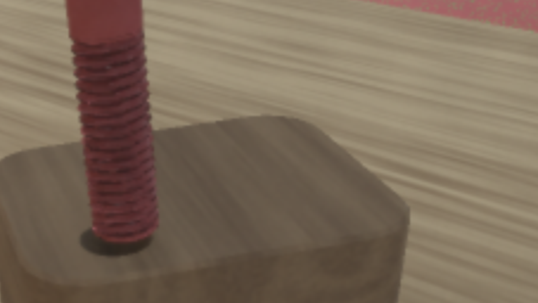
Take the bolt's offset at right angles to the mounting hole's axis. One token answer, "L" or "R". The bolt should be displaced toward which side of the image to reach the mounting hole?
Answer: L
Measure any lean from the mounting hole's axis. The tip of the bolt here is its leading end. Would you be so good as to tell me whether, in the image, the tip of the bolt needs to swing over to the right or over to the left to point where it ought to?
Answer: It needs to swing 4° over to the left.
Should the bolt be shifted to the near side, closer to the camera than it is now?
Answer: No
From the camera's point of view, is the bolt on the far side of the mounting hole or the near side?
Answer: The near side
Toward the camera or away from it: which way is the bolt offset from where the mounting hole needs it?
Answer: Toward
